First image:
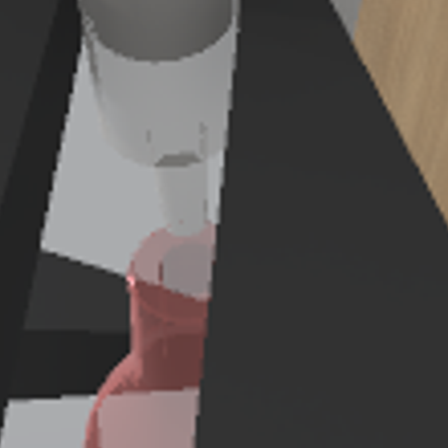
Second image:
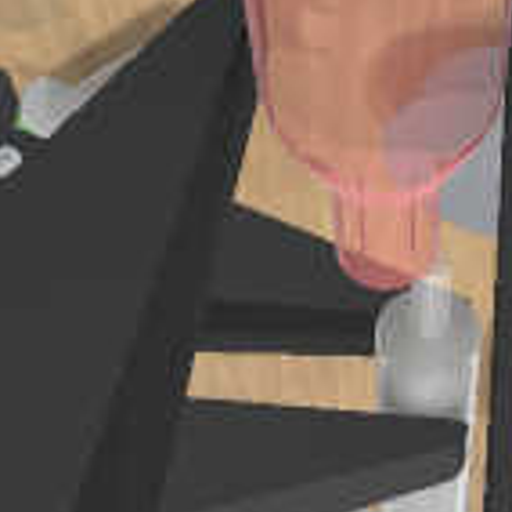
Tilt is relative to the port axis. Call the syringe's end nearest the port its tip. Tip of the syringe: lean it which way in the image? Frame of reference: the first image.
Left

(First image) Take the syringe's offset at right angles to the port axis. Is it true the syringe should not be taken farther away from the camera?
Yes
